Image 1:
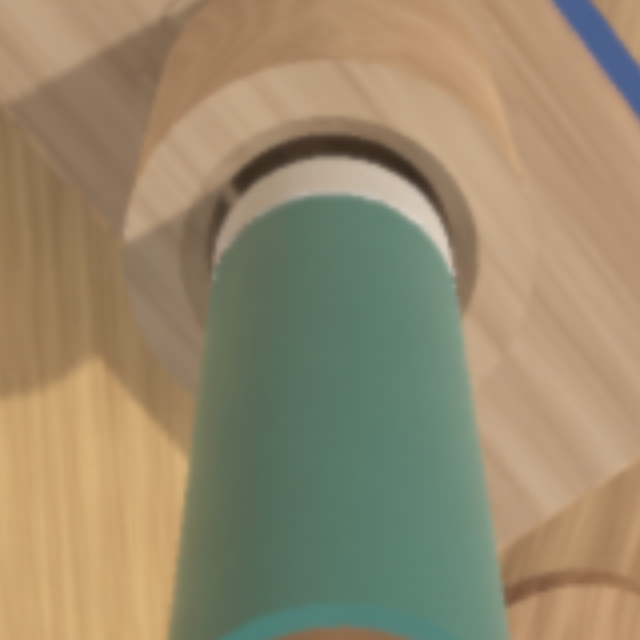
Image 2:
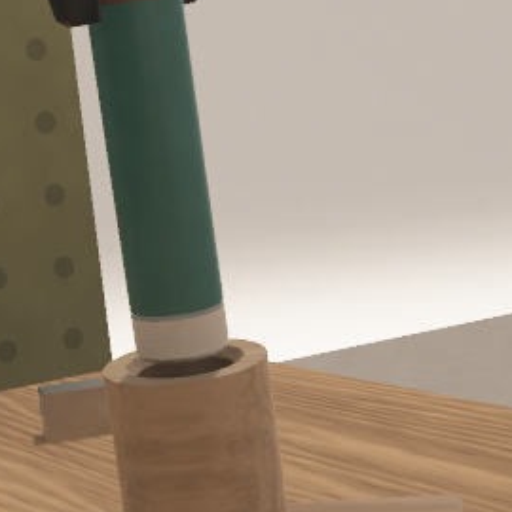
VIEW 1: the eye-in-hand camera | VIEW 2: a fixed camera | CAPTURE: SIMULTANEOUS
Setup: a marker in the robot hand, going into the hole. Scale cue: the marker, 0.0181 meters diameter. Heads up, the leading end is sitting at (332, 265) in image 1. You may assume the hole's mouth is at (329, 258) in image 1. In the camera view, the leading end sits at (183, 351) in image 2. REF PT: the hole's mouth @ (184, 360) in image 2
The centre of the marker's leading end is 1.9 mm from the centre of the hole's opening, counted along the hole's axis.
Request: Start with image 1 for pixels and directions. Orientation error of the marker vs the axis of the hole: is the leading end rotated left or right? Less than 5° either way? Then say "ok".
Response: ok
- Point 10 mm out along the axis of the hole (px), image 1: (330, 306)
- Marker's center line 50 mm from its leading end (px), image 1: (337, 580)
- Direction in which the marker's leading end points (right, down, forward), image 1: [0.00, -0.52, 0.85]
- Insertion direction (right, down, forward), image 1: [0.00, -0.53, 0.85]
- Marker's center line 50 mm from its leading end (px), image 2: (147, 97)
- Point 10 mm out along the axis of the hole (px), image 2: (177, 311)
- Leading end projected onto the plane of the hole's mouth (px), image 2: (184, 360)
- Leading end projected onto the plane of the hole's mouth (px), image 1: (332, 257)
